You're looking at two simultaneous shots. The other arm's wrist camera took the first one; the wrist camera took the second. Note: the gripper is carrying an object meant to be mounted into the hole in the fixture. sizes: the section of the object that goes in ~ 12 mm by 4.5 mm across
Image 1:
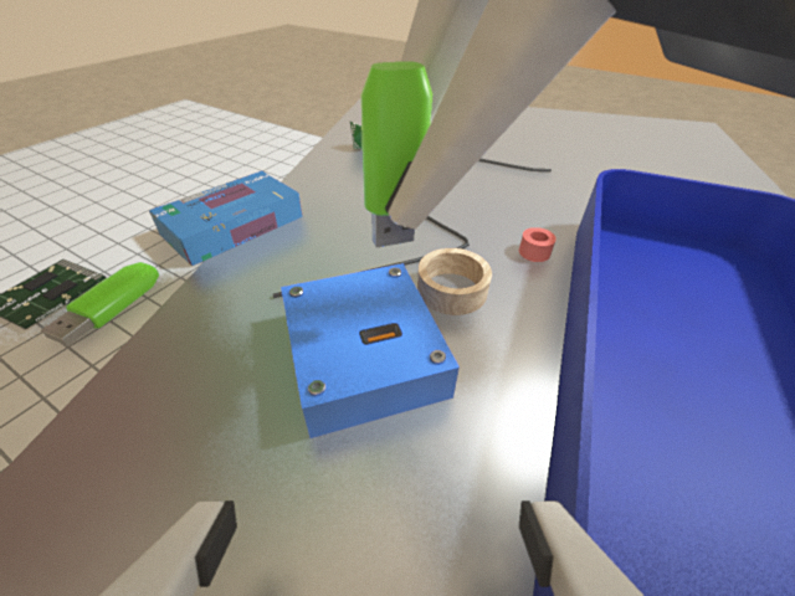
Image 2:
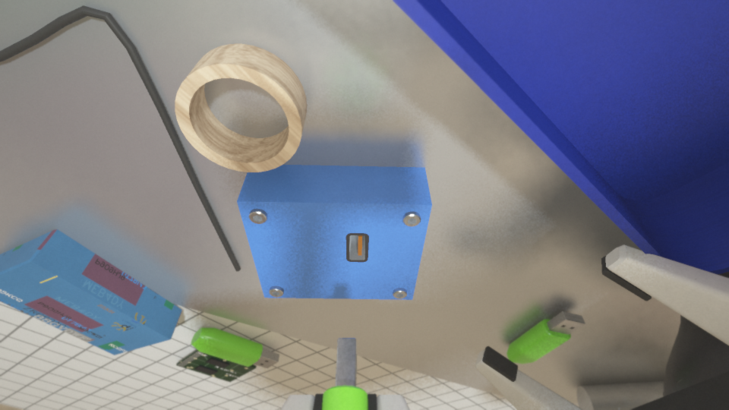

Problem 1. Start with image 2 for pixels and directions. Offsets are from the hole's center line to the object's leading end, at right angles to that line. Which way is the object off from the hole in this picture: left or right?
left
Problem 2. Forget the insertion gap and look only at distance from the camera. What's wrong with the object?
Too close to the camera.
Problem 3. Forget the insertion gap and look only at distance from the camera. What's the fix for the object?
Move it away from the camera.
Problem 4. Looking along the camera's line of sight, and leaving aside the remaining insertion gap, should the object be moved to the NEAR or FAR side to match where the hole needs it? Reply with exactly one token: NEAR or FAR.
FAR
